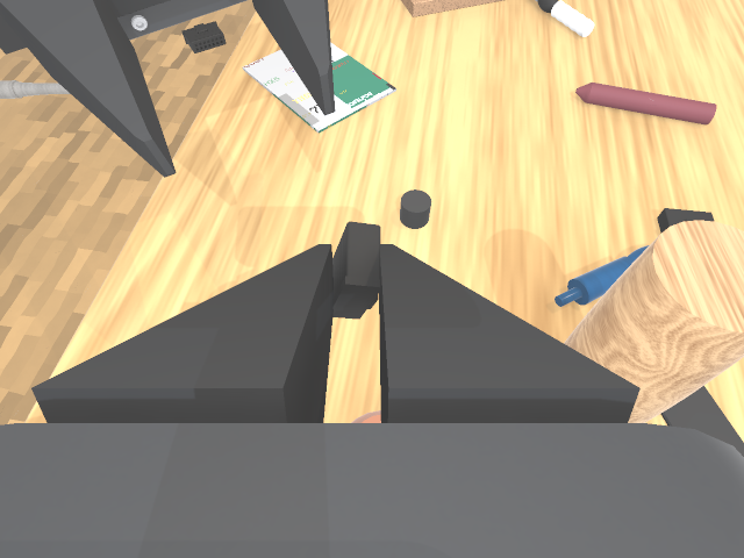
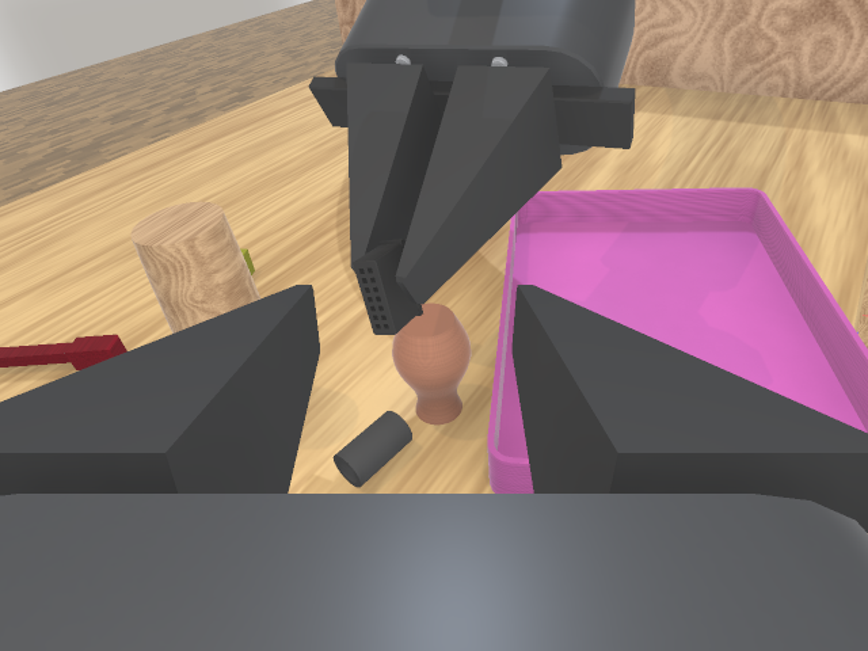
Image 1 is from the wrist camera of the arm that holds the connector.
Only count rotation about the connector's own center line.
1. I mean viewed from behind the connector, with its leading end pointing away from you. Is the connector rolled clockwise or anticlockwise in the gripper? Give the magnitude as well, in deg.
Clockwise, 14°

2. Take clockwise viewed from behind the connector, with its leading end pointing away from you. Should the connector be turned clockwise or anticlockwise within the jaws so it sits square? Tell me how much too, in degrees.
Anticlockwise, 14°
